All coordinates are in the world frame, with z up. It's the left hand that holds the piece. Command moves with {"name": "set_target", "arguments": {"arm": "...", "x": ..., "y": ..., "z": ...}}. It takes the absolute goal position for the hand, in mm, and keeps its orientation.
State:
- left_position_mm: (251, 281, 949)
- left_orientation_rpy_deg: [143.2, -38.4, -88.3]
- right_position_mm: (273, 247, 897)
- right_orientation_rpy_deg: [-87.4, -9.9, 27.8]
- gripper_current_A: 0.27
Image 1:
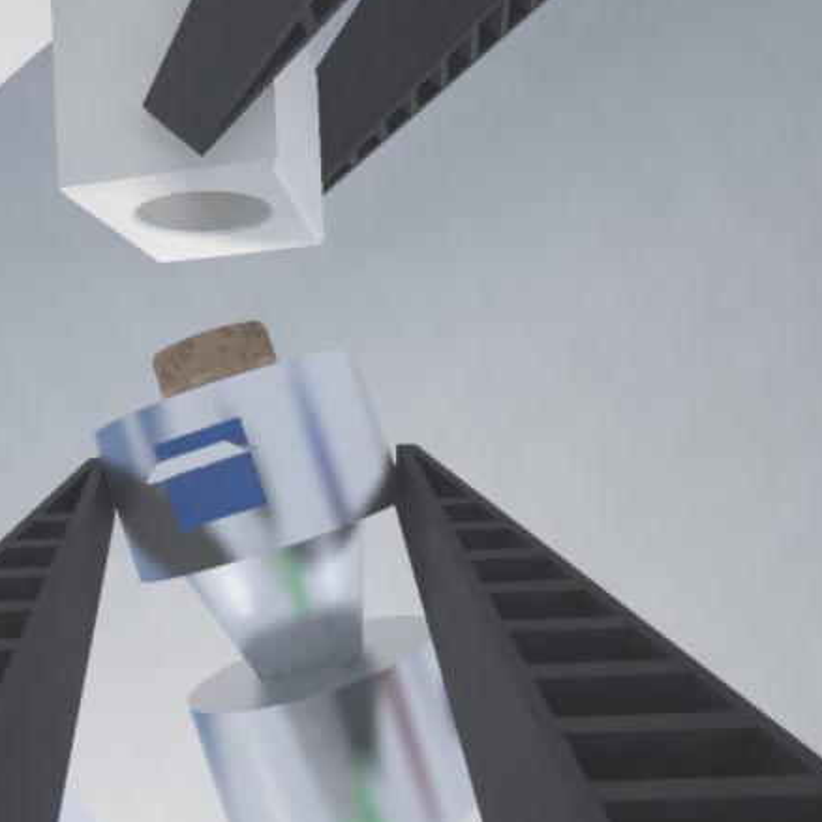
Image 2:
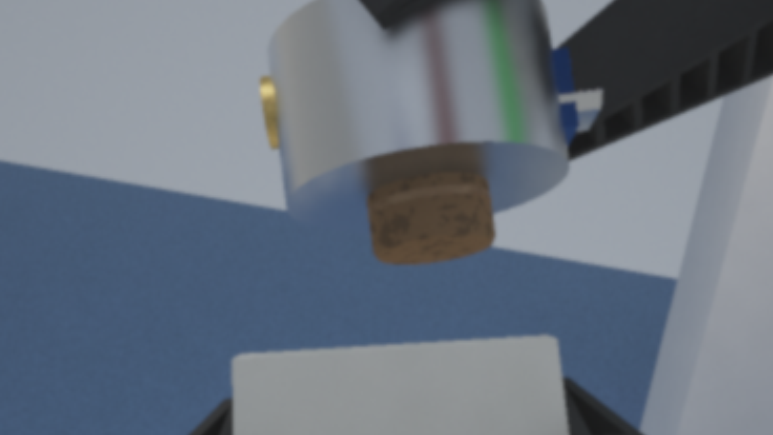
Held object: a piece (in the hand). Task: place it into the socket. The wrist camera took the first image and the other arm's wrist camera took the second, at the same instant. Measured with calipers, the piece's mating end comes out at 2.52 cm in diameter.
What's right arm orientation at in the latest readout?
[-87.4, -9.9, 27.8]
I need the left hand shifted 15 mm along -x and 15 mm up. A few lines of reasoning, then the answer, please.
Now at (251, 281, 949)
Move by (-15, 0, 15)
x: 251 - 15 = 236
y: 281 + 0 = 281
z: 949 + 15 = 964
So: {"name": "set_target", "arguments": {"arm": "left", "x": 236, "y": 281, "z": 964}}
